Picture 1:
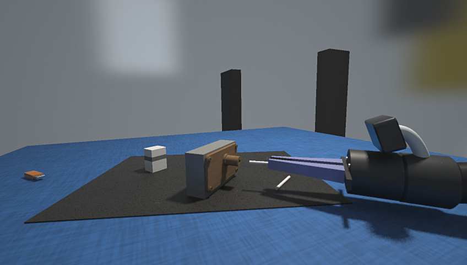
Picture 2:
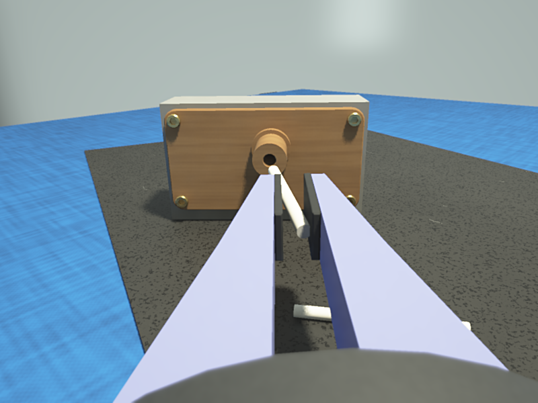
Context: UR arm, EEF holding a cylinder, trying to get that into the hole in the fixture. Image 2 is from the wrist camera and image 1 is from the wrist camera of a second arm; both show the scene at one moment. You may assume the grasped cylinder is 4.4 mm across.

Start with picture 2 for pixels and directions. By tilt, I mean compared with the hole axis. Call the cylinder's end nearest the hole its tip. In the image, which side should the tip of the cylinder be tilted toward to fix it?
Right

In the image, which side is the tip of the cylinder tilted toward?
Left

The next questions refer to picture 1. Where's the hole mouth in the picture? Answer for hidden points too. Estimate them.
(239, 161)

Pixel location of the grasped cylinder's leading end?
(249, 162)

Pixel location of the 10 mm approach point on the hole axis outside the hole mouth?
(245, 162)

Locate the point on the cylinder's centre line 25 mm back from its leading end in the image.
(265, 163)

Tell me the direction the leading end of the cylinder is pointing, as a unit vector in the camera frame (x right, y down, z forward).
[-0.97, -0.03, 0.23]

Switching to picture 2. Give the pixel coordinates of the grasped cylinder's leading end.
(273, 170)

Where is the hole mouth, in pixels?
(269, 160)

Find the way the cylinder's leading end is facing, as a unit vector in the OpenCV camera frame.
[-0.15, -0.36, 0.92]

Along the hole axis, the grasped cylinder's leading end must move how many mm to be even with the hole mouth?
16.0 mm

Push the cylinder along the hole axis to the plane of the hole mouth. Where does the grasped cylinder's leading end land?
(274, 160)

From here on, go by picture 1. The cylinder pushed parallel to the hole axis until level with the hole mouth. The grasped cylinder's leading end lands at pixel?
(240, 161)

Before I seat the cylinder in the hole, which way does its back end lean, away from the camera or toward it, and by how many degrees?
Away from the camera, by 10 degrees.

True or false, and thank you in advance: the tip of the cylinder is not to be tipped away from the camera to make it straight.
False
